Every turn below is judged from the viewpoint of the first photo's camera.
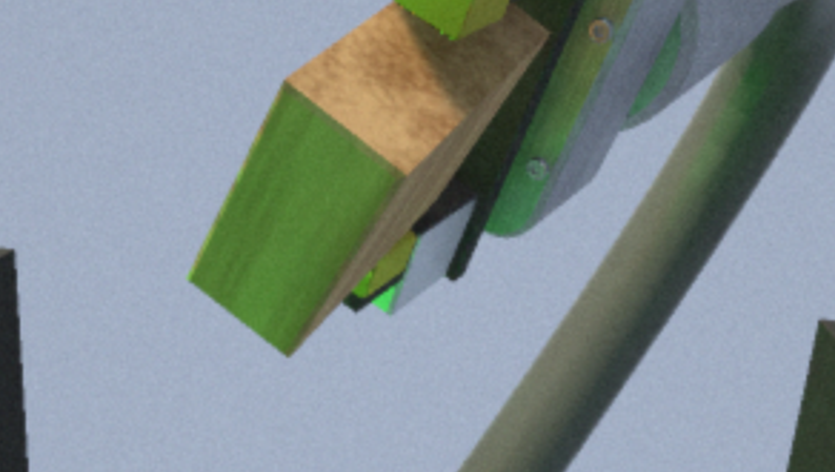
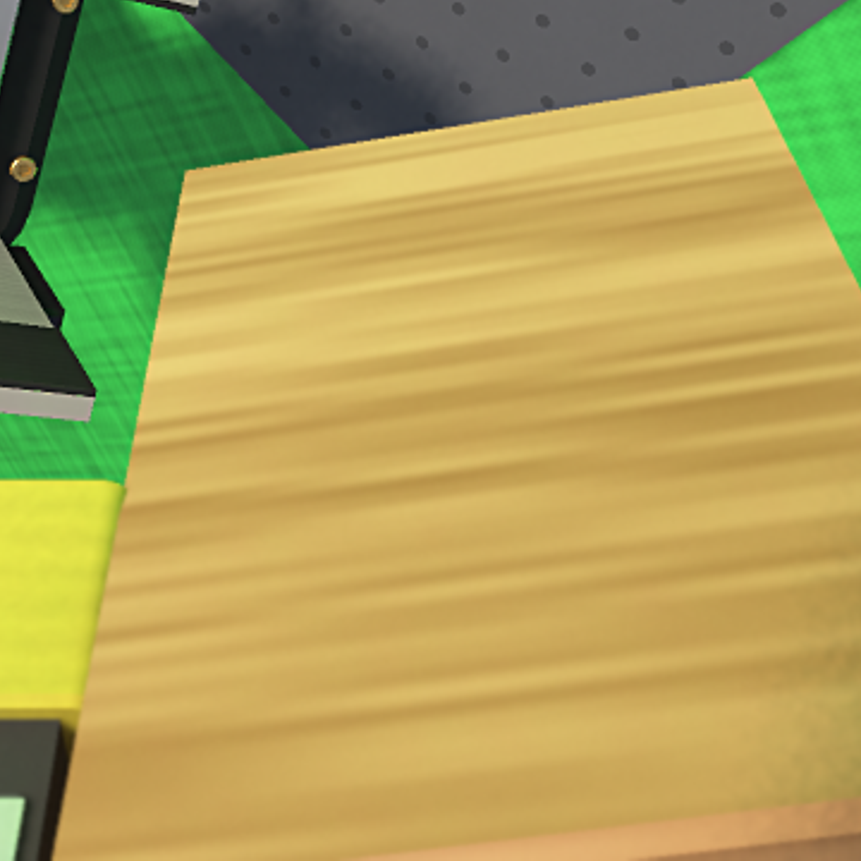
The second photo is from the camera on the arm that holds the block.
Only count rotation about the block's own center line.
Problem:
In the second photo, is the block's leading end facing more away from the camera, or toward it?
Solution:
Away

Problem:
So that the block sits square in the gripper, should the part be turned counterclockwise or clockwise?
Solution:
Counterclockwise

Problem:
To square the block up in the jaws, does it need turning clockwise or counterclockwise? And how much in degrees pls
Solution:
11 deg counterclockwise
